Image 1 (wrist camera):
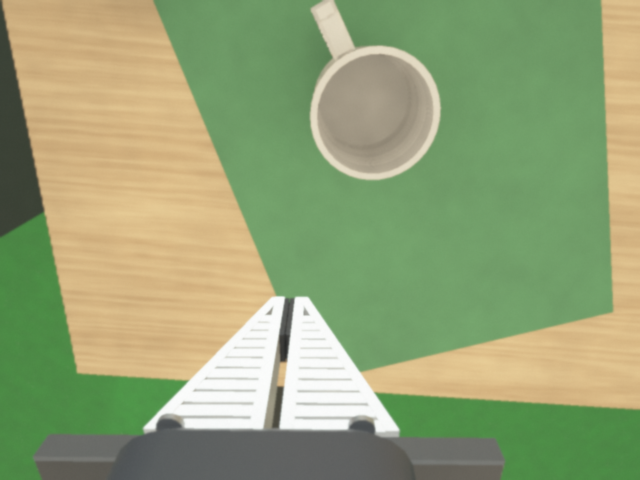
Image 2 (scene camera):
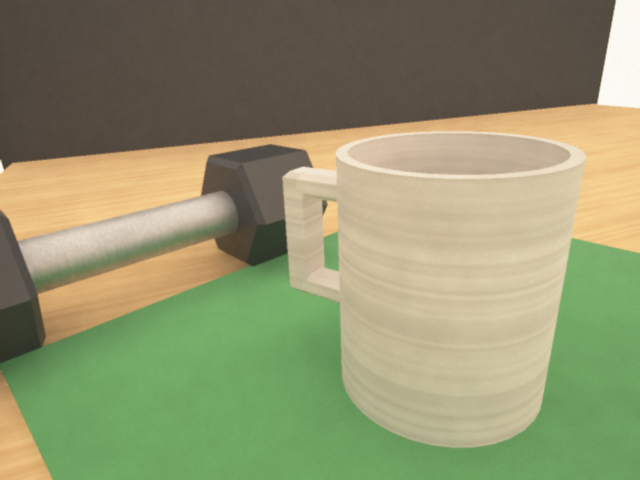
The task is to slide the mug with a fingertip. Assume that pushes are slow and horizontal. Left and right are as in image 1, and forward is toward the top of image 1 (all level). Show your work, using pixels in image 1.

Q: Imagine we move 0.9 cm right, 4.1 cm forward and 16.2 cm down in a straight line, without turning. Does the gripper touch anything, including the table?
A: Path of the gripper's tip: [290, 311] to [322, 106]
Height above the table: 20.3 cm to 4.1 cm
After 12.7 cm, a finger hits the mug at [317, 135].
Answer: Yes.
